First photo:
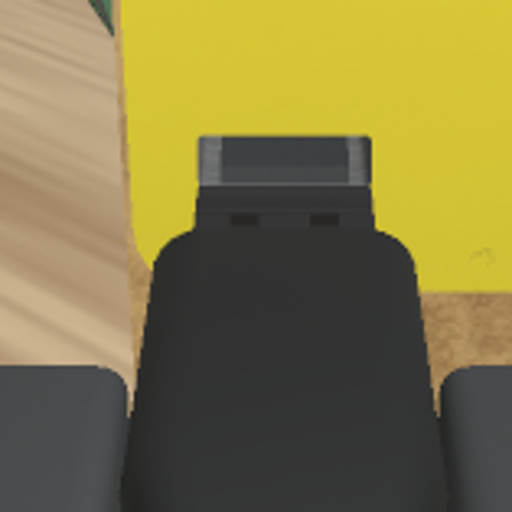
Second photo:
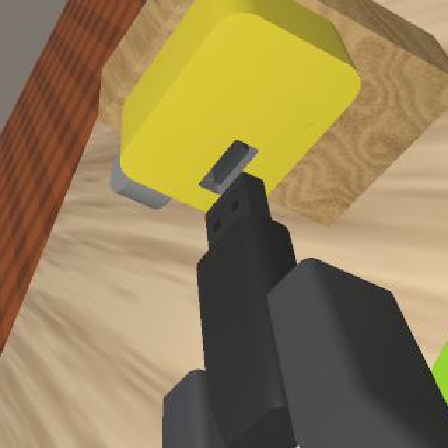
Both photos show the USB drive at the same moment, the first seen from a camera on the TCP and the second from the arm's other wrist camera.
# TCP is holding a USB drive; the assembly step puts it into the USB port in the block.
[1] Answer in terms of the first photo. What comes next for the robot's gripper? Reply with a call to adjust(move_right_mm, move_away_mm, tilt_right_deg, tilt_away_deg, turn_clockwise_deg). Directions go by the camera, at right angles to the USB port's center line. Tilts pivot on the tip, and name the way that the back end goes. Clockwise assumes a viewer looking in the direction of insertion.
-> adjust(0.0, -0.1, 0, 0, 0)
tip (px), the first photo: (284, 214)
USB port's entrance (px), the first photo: (284, 168)
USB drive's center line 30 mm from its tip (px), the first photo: (283, 451)
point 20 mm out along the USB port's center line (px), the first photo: (284, 296)
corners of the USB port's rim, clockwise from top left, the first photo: (196, 134), (372, 134), (370, 201), (198, 201)
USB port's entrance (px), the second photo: (228, 168)
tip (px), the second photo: (233, 197)
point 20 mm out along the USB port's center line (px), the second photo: (241, 250)
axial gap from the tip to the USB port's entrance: 7.6 mm
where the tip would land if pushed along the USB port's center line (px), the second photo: (228, 168)
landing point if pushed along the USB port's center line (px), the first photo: (284, 170)
